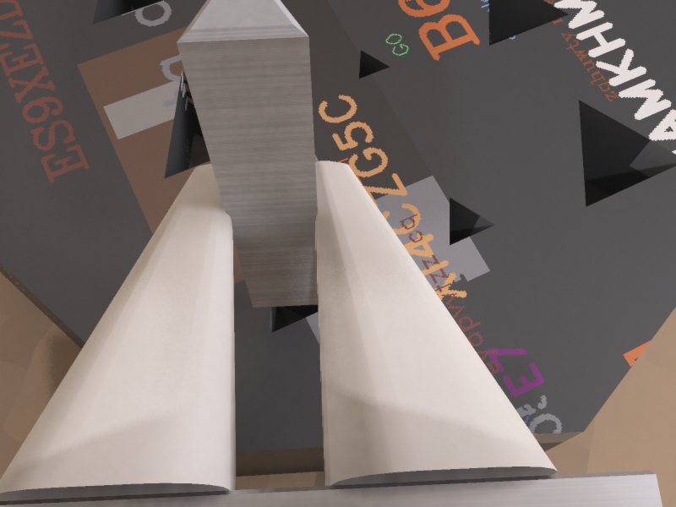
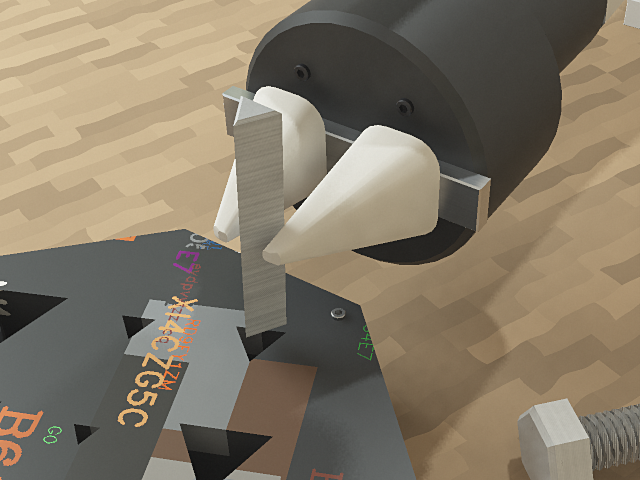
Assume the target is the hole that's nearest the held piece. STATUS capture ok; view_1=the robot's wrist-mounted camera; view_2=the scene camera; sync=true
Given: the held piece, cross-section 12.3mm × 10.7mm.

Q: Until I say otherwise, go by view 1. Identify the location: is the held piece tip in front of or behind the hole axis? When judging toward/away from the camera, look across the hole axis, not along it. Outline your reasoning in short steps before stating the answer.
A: View 1: bottom at (287, 288), hole at (295, 297)
View 2: bottom at (261, 324), hole at (257, 339)
Let g be the gap along the axis, d the offset away from view 1's camera, and s the offset to the right in view 1
s ≈ -1.6 mm
In view 1 it looks 1.5 mm out along the axis: 0.34 g + 0.94 d + 0.01 s = 1.5
In view 2 it looks 4.3 mm out along the axis: 0.7 g - 0.5 d + 0.5 s = 4.3
Solving: g = 6.7 mm, d = -0.8 mm
=> in front
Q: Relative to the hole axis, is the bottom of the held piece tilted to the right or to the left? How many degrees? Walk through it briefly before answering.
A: Bottom at (287, 288)
50 mm back along its center line: (263, 142)
If it were straight, that would be at (289, 147)
The difference has a component of 25.6 px to the left
At about 8.17 px/mm, that's 25.6 / 8.17 = 3.1 mm
Its tail end leans asin(3.1 / 50) = 4° that way, so its bottom points to the right
=> right, 4 degrees
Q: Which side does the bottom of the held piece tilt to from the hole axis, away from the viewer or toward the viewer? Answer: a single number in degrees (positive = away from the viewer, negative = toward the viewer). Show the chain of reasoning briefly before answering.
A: Bottom at (287, 288)
50 mm back along its center line: (263, 142)
If it were straight, that would be at (289, 147)
The difference has a component of 4.0 px away from the viewer
At about 7.09 px/mm, that's 4.0 / 7.09 = 0.6 mm
Its tail end leans asin(0.6 / 50) = 1° that way, so its bottom points toward the viewer
=> -1
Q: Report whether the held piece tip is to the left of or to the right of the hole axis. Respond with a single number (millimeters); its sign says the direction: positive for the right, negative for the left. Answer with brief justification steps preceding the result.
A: Bottom at (287, 288), hole at (295, 297)
Gap along the axis ≈ 6.7 mm
Pushed straight in, it lands at (287, 301)
Its miss has a component of 8.4 px to the left
Scale that way ≈ 5.3 px/mm
Offset = 8.4 / 5.3 = 1.6 mm
=> -1.6
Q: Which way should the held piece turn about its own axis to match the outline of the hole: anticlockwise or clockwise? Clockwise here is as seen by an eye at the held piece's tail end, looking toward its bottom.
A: anticlockwise
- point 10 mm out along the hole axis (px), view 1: (296, 278)
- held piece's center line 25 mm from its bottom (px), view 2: (258, 261)
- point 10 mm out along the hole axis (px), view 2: (254, 315)
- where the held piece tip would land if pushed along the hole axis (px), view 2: (263, 340)
